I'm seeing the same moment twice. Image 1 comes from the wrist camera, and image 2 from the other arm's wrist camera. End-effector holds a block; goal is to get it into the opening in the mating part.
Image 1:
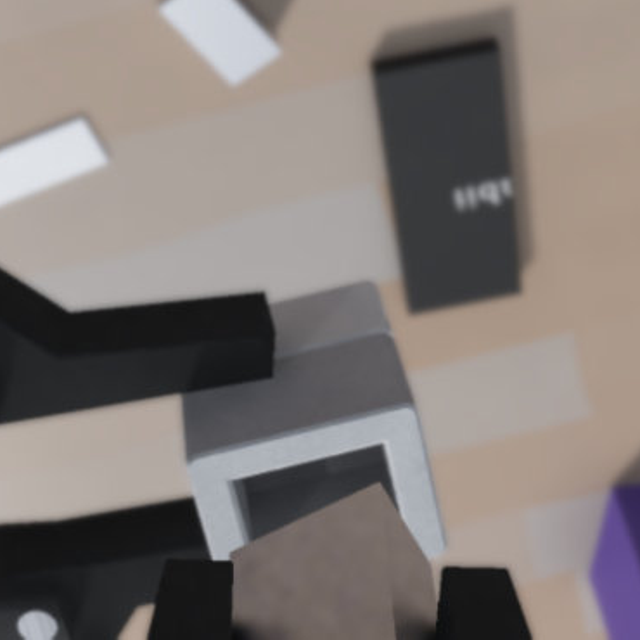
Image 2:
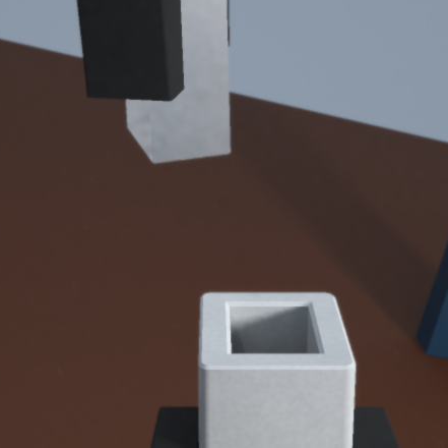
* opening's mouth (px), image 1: (319, 508)
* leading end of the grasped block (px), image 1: (330, 557)
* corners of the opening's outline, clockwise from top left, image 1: (232, 482), (384, 445), (405, 533), (256, 570)
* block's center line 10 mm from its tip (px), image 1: (334, 628)
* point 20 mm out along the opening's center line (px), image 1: (344, 628)
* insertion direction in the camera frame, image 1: [-0.11, -0.39, 0.91]
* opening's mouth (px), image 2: (272, 326)
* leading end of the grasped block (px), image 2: (176, 141)
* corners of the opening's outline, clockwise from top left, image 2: (229, 302), (308, 302), (320, 352), (231, 352)
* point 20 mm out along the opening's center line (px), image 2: (274, 187)
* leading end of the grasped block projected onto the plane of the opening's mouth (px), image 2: (178, 324)
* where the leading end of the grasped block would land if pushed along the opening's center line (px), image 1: (299, 405)
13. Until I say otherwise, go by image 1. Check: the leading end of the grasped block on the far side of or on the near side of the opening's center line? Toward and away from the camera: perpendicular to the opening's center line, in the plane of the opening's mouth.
near side
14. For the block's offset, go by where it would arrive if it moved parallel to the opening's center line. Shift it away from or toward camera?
Away
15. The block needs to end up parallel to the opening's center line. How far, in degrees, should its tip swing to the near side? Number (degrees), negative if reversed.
1
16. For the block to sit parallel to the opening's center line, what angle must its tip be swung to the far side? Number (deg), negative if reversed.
-1
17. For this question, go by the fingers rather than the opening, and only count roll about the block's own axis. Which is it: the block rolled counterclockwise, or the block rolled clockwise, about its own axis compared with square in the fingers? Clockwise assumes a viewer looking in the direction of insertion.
counterclockwise
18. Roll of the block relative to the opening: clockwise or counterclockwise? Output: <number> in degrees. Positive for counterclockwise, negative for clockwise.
16
